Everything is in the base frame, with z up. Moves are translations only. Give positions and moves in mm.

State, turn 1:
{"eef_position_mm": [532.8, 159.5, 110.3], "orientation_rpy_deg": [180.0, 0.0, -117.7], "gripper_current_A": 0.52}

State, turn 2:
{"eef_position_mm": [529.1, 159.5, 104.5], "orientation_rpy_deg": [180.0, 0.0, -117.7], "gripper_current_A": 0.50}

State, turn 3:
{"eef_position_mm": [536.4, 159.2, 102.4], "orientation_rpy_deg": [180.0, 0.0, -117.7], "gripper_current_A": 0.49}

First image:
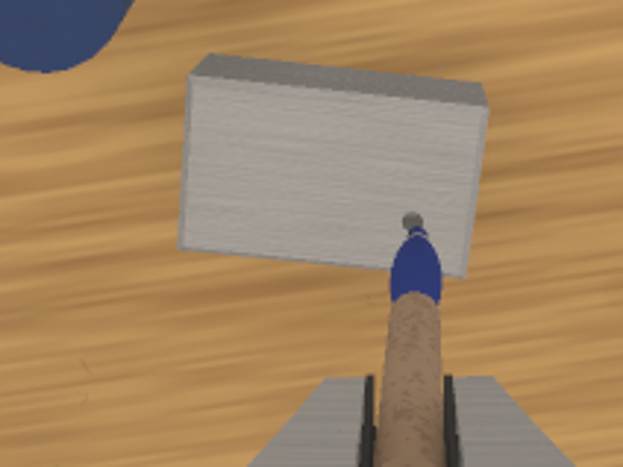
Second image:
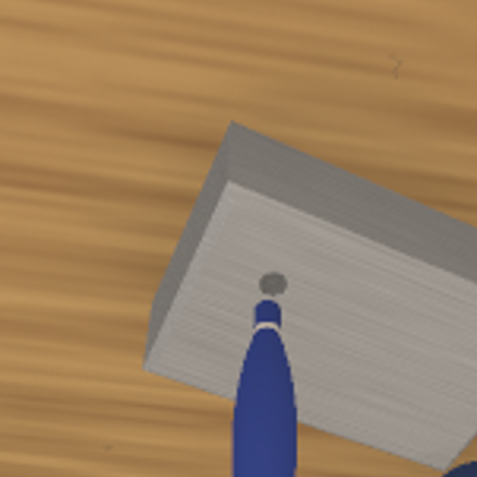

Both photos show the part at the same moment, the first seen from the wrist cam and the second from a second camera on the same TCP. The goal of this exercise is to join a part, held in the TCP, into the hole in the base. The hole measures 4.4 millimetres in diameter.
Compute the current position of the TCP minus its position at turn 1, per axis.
[3.6, -0.3, -7.9]

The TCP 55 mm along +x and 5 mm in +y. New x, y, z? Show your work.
Now at [536.4, 159.2, 102.4]
Move by [55.0, 5.0, 0.0]
x: 536.4 + 55.0 = 591.4
y: 159.2 + 5.0 = 164.2
z: 102.4 + 0.0 = 102.4
=> [591.4, 164.2, 102.4]

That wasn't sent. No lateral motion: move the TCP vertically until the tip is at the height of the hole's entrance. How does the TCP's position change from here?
[0.0, 0.0, -6.8]
